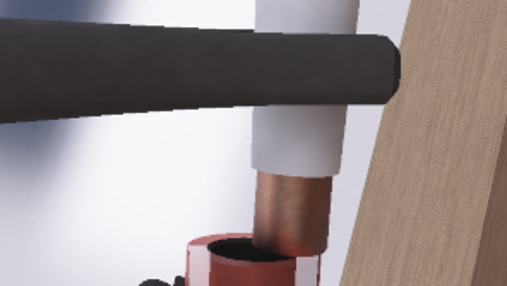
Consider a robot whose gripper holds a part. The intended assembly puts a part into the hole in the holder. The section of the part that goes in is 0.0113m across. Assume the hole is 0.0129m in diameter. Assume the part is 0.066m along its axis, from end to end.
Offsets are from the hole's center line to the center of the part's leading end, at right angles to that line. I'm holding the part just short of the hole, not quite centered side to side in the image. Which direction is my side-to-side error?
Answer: Rightward.
